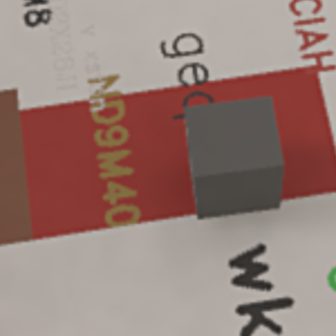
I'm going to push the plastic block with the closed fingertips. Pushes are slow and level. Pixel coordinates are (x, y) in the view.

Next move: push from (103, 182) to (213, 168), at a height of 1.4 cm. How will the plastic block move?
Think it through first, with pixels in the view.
In the view, it goes mostly right.
The center of mass is at (233, 159). Projected to the push's height, it's at (233, 165).
The push's line passes through the center of mass.
Pushing right, through the center of mass, slides it with almost no turn.
Answer: It slides along with almost no turn.
